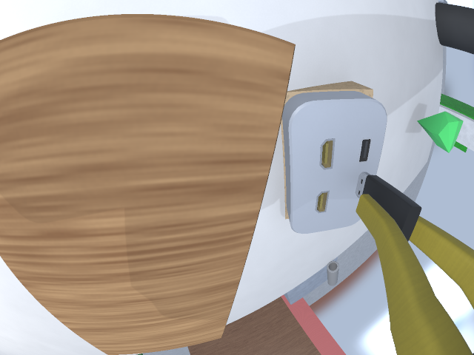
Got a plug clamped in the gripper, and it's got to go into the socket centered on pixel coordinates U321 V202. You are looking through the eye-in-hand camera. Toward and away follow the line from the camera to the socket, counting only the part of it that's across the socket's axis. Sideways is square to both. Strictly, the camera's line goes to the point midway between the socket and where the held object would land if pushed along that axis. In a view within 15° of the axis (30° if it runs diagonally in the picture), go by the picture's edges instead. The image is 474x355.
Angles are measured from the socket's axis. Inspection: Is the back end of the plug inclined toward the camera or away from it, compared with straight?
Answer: The back end is inclined 14° toward the camera.
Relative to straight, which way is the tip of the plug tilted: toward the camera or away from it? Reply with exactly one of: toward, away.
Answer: away
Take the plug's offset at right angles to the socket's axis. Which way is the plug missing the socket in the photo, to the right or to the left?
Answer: It's missing it to the right.
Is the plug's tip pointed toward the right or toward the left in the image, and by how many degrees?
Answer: Toward the left, 8°
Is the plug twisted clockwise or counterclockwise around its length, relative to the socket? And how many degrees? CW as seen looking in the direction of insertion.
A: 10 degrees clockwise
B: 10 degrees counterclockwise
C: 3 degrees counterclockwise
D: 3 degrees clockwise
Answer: A
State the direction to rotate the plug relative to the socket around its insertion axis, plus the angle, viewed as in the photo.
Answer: counterclockwise, 10°
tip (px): (360, 184)
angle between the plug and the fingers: 7 degrees
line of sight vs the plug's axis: 37 degrees
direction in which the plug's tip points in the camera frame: [0.09, -0.33, 0.94]
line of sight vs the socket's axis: 48 degrees
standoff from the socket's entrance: 3.8 mm
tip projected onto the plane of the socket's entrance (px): (357, 179)
